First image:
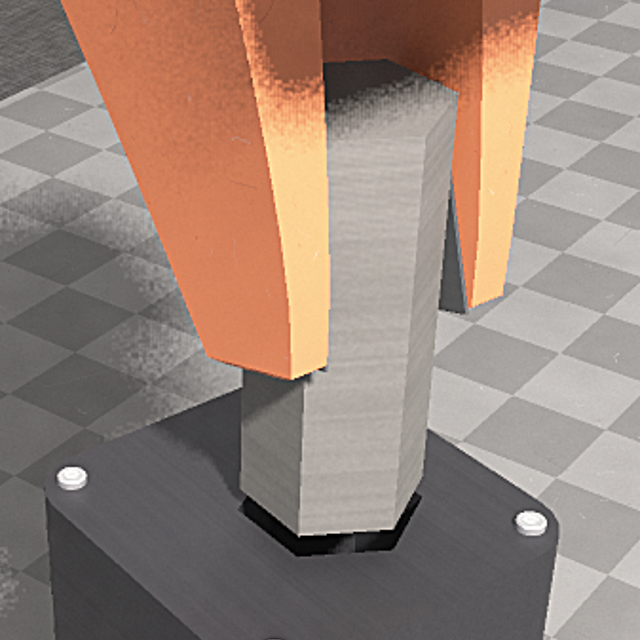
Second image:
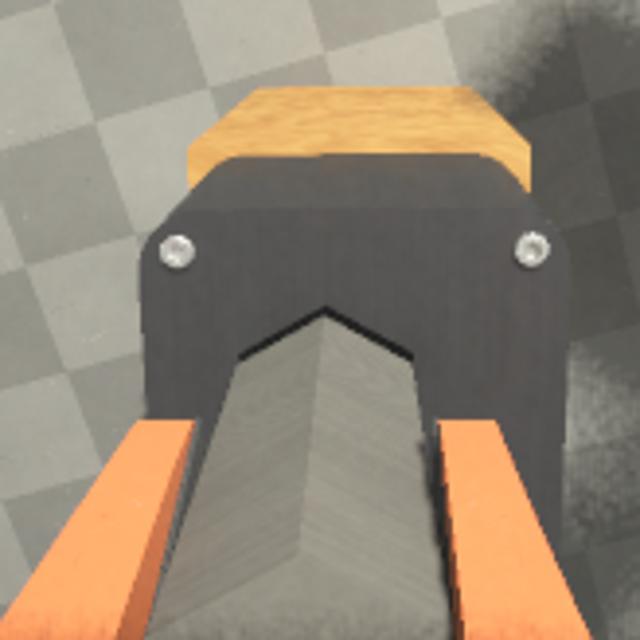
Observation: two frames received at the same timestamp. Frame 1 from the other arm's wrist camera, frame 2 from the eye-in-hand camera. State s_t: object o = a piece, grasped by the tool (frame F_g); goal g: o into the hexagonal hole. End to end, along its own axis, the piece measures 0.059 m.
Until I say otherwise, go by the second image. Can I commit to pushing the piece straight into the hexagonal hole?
Yes. It's lined up and straight, so slide it straight in.
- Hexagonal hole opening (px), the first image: (330, 503)
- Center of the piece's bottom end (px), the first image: (331, 482)
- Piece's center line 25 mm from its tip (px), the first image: (339, 335)
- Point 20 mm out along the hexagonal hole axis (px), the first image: (336, 387)
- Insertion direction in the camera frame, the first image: [0.02, 0.82, 0.58]
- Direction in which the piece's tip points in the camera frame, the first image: [0.02, 0.80, 0.60]
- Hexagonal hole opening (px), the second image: (326, 401)
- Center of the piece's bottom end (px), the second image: (325, 411)
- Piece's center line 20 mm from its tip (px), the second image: (319, 480)
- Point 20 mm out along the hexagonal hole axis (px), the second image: (319, 468)
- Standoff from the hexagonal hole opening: 3.7 mm
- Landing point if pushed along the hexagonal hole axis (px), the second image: (326, 401)
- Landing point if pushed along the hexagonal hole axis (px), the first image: (330, 503)
